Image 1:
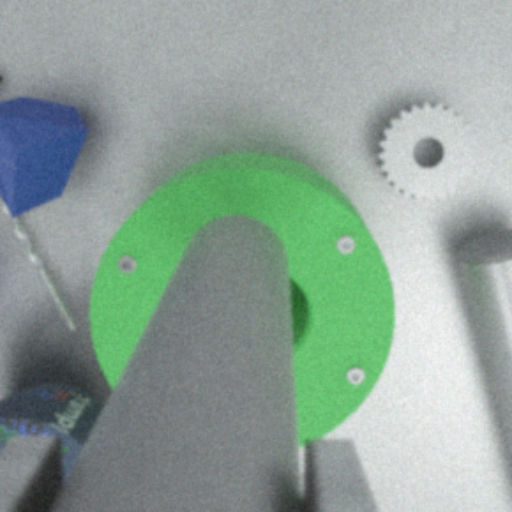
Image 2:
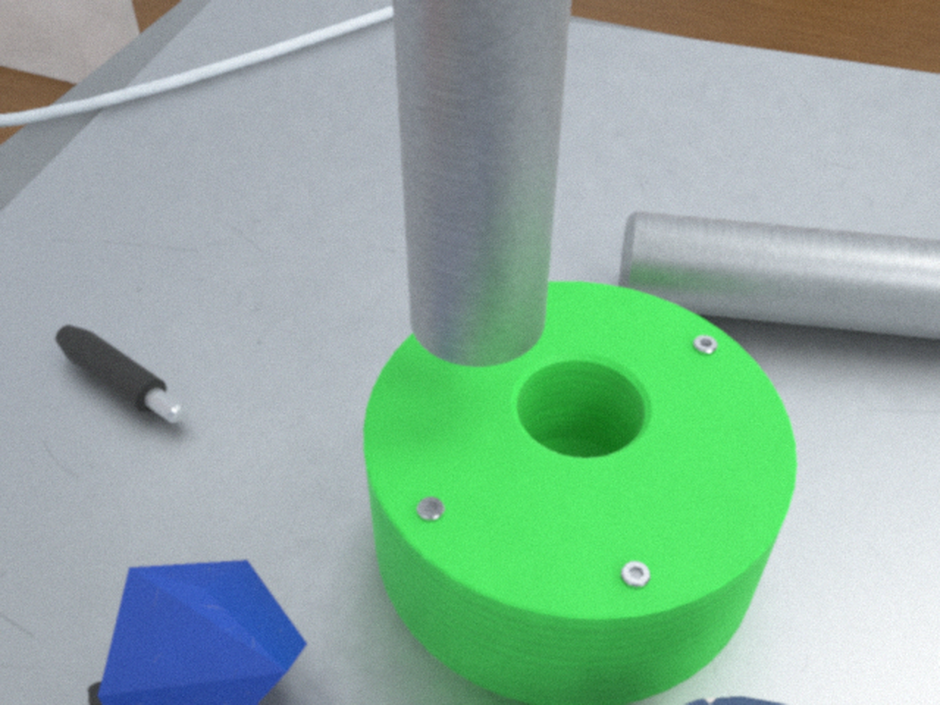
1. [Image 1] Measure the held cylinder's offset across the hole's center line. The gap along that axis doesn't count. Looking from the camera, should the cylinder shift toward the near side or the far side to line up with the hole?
Far side
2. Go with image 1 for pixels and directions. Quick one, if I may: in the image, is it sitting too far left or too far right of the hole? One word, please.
left
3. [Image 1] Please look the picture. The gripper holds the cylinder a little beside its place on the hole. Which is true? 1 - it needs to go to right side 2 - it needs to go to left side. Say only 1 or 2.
1
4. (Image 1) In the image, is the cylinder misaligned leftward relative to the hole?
Yes
